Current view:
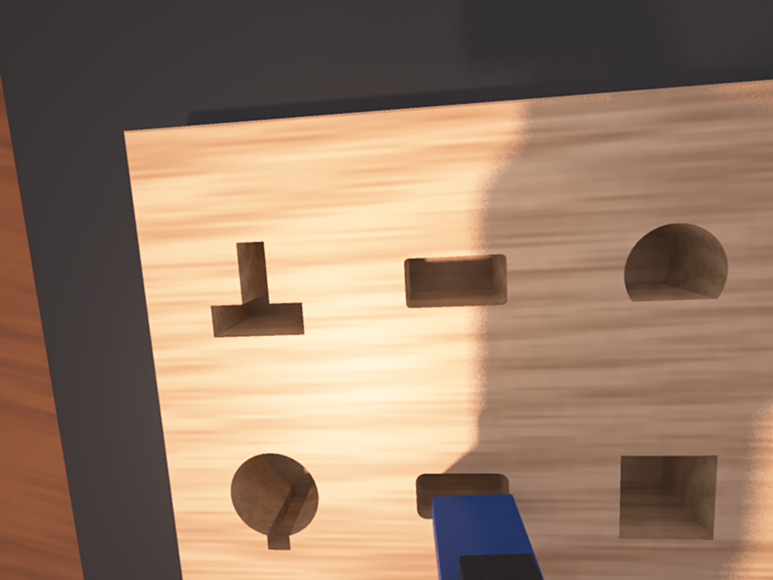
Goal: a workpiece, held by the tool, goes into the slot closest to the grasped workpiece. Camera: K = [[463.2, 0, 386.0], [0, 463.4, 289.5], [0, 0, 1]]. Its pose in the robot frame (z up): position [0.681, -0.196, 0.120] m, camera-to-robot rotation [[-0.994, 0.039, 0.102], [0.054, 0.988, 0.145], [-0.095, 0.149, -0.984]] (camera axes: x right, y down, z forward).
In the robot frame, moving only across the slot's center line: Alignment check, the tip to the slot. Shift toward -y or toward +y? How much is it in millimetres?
0.8 mm -y
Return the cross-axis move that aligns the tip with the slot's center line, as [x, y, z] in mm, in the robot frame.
[1.8, -0.8, 0.0]
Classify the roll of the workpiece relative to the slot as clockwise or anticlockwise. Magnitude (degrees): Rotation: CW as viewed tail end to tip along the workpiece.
0 deg
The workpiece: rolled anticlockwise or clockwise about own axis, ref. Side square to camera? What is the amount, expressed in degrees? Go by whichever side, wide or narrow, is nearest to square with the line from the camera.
11 deg clockwise
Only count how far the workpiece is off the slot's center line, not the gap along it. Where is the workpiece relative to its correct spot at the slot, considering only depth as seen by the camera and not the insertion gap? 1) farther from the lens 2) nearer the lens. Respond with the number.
1
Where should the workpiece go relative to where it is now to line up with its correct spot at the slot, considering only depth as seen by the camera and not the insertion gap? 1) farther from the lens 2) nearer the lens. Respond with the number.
2
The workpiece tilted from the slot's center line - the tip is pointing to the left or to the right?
left
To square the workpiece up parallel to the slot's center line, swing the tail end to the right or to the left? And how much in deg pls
4 deg left
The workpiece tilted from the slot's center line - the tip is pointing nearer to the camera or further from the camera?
nearer
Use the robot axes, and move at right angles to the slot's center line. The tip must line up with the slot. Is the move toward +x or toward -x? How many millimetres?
1.8 mm +x
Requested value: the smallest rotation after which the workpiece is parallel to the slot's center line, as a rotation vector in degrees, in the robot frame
[5, 4, 0]
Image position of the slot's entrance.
[462, 496]
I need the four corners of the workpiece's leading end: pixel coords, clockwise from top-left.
[434, 497], [509, 494], [508, 520], [435, 522]
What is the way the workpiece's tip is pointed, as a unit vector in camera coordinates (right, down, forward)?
[0.02, -0.23, 0.97]
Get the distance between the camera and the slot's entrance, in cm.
11.1 cm
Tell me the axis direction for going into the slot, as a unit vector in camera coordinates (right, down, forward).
[0.10, -0.15, 0.98]
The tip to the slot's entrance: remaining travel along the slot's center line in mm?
3.0 mm
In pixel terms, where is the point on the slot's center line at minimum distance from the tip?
[463, 505]
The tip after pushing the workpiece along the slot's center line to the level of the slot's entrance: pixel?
[470, 500]
